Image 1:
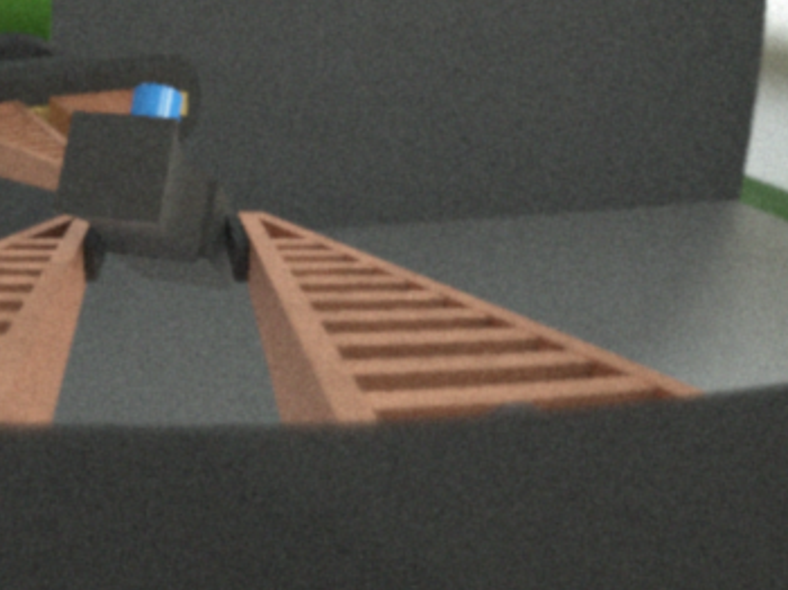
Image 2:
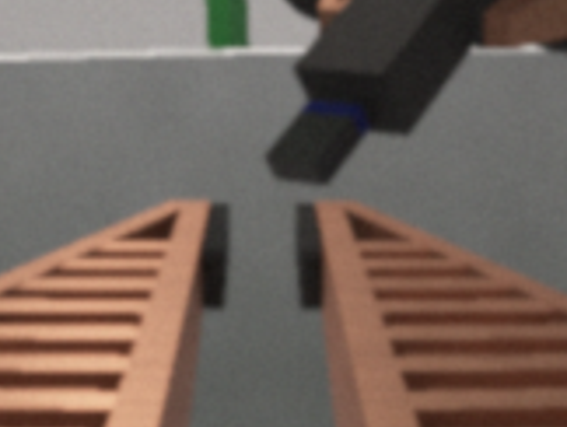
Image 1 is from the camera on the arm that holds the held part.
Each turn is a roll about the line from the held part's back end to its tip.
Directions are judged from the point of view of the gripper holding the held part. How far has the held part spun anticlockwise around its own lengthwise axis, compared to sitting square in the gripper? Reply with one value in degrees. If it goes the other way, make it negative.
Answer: -10

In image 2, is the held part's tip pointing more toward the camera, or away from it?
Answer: toward

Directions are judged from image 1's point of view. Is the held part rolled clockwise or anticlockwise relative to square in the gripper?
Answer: clockwise
